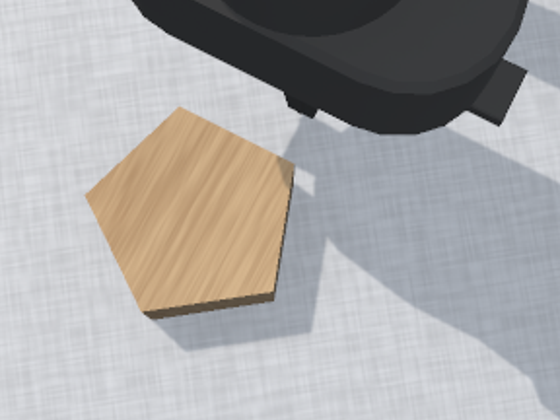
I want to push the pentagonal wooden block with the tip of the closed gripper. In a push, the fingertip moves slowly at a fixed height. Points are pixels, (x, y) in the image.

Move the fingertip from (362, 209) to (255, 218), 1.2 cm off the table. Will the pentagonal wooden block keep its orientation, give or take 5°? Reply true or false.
true
